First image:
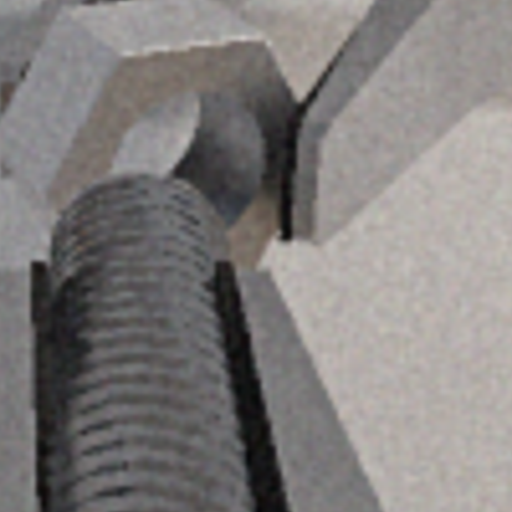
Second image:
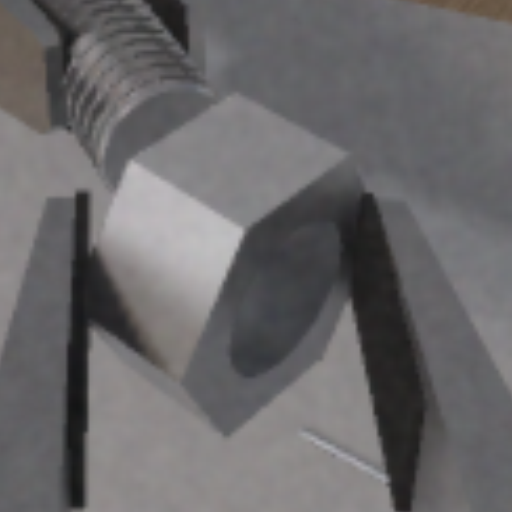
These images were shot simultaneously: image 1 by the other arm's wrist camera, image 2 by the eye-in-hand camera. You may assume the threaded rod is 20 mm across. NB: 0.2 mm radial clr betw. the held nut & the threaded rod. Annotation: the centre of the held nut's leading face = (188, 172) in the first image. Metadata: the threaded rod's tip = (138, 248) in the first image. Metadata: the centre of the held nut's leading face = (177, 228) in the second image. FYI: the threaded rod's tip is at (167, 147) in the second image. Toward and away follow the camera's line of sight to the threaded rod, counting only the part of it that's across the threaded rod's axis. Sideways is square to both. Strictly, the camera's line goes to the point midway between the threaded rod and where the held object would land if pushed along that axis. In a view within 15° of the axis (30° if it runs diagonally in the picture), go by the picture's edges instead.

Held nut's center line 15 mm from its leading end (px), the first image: (133, 126)
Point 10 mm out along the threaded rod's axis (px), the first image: (137, 207)
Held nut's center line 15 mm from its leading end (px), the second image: (273, 290)
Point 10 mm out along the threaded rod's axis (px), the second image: (197, 191)
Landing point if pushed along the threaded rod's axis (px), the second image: (125, 149)
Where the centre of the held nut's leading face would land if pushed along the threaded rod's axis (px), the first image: (193, 241)

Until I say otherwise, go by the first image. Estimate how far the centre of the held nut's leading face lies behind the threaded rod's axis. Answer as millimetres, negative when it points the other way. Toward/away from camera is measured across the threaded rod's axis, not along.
-0.6

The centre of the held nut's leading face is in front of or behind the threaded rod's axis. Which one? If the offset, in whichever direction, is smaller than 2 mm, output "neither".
neither

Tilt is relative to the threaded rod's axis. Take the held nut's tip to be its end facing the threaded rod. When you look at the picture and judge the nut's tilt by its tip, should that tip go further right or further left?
The tip should go further left.

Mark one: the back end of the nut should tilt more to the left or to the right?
right

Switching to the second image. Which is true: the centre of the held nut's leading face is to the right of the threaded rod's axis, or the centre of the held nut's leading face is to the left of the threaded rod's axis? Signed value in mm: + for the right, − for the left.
-4.7

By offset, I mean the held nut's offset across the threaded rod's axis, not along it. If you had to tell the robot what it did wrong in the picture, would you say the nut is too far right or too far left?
I'd say it's too far left.
